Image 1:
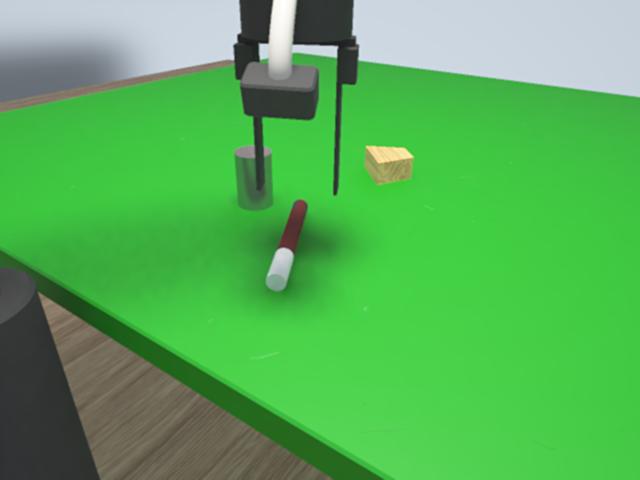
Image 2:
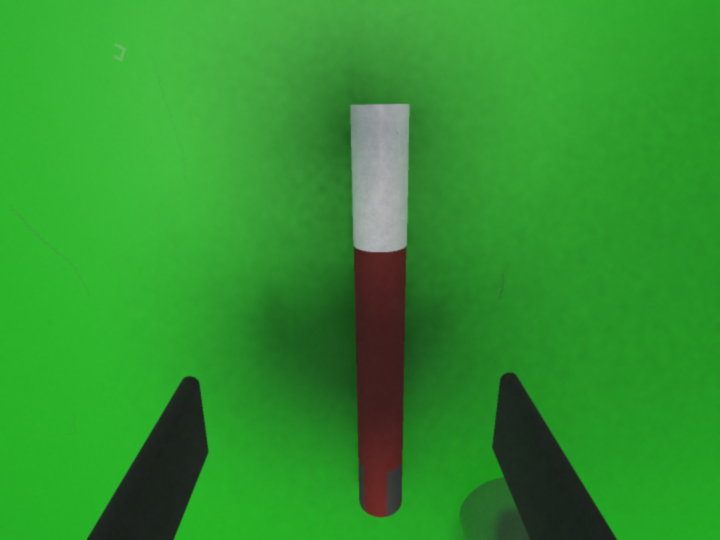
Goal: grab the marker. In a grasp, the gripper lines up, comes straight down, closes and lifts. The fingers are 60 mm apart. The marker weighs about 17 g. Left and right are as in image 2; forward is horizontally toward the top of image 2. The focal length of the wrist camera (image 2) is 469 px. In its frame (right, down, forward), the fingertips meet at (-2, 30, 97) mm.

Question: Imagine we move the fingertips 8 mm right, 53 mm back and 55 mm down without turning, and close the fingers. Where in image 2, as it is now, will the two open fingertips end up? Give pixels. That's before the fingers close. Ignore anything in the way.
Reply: (290, 440) and (458, 438)

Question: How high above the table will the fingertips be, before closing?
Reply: 8 mm

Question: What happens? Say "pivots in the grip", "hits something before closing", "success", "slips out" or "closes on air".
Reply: success
